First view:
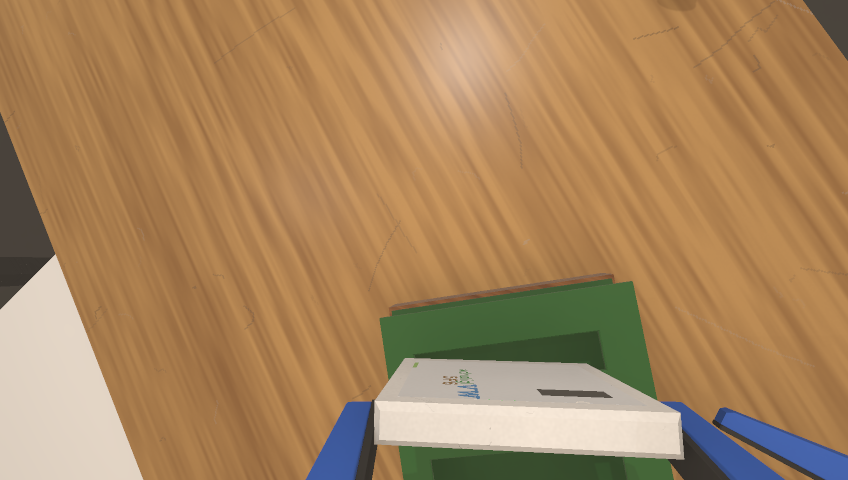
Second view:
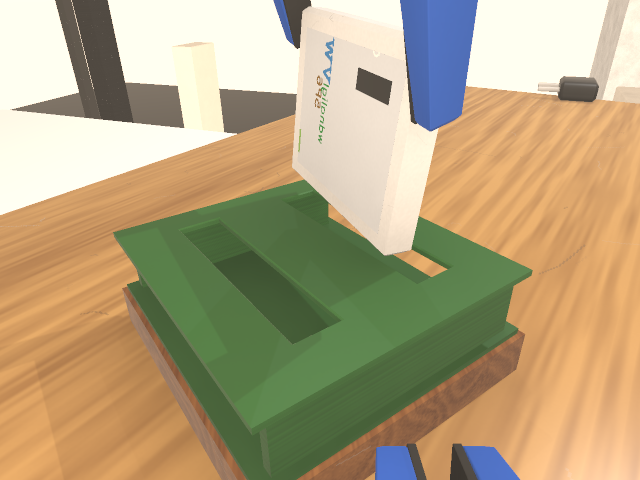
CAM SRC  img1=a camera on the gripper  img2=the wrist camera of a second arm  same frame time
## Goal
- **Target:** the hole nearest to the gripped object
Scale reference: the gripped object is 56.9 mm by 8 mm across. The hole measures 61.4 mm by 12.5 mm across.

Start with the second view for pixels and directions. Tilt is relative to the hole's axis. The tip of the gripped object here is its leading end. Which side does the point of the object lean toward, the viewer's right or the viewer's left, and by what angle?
The viewer's left, 6.4°
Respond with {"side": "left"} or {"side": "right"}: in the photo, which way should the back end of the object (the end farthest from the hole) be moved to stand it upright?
{"side": "left"}
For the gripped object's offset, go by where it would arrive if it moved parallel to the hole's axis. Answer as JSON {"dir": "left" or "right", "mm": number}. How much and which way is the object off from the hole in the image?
{"dir": "left", "mm": 3.9}
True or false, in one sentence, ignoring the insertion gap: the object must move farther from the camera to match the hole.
False, it must not move farther from the camera.
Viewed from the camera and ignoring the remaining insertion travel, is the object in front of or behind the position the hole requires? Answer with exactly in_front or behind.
behind
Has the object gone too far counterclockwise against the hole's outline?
No
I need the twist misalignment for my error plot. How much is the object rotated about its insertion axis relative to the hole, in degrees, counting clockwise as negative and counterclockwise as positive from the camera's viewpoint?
-9.7°
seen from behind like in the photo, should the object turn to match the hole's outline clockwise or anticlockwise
anticlockwise
